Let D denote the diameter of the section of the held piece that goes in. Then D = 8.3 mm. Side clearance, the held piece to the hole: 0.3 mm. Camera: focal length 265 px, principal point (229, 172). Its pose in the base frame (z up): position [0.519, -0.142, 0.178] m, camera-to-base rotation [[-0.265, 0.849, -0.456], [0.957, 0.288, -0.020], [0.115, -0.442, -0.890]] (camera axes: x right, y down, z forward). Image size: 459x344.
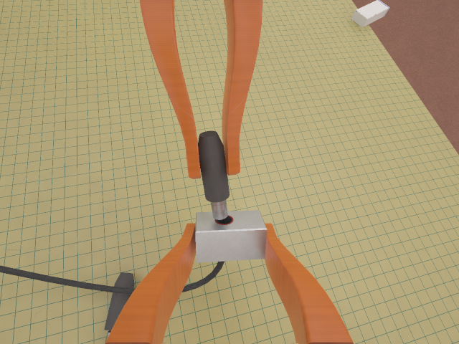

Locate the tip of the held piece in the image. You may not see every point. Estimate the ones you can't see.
(220, 216)

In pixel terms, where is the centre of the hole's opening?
(224, 219)

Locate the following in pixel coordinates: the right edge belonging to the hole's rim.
(232, 219)

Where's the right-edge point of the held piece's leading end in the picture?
(225, 216)

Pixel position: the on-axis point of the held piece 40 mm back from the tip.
(210, 149)

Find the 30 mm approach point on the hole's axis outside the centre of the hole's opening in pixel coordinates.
(224, 169)

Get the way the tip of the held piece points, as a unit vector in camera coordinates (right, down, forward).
[0.10, 0.88, 0.46]

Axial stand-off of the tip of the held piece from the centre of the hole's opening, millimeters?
2.2 mm

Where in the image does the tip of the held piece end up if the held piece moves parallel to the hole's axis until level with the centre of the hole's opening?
(220, 220)

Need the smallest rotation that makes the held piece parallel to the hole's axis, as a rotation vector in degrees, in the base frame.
[-4, -6, -5]

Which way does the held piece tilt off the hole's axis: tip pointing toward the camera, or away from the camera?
Away

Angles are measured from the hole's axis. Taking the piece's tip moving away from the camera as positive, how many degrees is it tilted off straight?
5°

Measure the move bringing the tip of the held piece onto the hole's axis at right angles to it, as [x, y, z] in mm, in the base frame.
[-1.0, 1.7, -0.2]

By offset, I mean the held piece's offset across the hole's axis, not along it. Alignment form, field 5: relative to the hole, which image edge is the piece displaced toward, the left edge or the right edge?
Left edge

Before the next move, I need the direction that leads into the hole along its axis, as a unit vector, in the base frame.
[0.61, 0.24, -0.75]

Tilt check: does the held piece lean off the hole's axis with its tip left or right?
Right

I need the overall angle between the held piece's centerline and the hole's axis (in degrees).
9°
